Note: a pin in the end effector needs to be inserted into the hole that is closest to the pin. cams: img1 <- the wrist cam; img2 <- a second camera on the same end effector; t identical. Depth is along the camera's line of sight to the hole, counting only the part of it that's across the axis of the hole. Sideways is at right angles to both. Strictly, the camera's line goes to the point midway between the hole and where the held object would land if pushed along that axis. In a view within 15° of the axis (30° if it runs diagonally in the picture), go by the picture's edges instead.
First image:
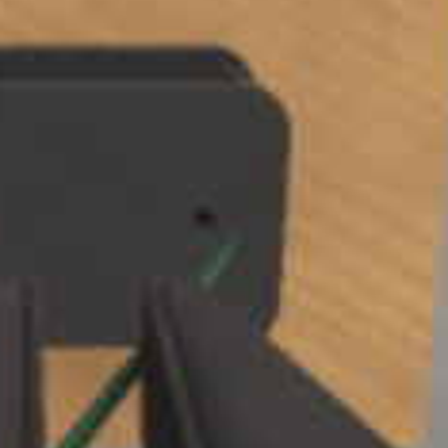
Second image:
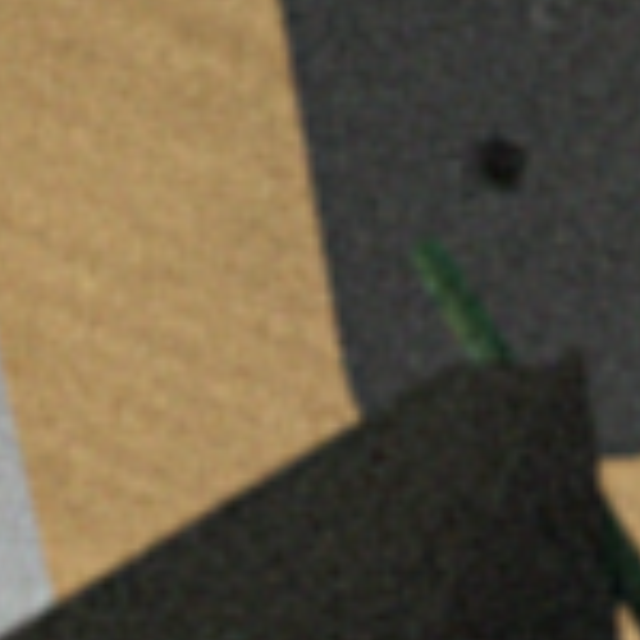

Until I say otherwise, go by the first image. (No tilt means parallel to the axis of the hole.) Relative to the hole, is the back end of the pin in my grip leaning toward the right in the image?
No
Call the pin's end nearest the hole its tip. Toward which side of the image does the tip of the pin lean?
Right
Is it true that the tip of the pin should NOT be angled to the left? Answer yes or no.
no
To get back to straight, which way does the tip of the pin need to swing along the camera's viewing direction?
Toward the camera
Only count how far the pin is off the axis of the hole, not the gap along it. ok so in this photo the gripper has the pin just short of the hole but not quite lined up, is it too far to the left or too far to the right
too far to the right
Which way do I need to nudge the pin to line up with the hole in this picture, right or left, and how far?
Left, 4 mm
